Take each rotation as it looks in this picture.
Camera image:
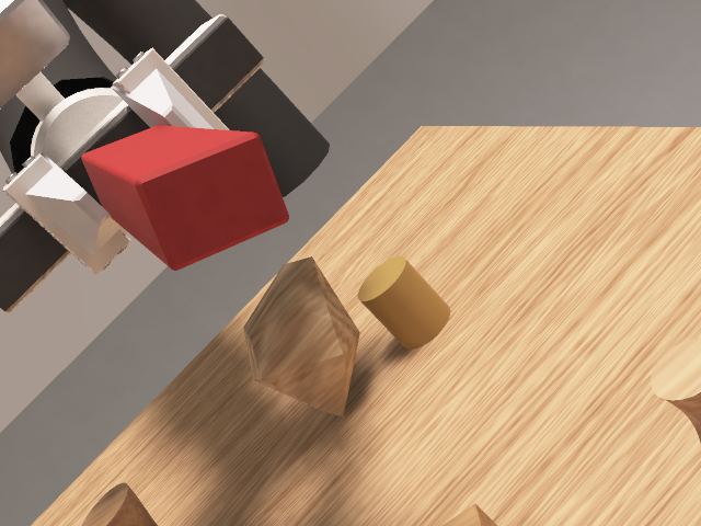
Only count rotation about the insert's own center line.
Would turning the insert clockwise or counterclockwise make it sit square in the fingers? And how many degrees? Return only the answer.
23 deg counterclockwise
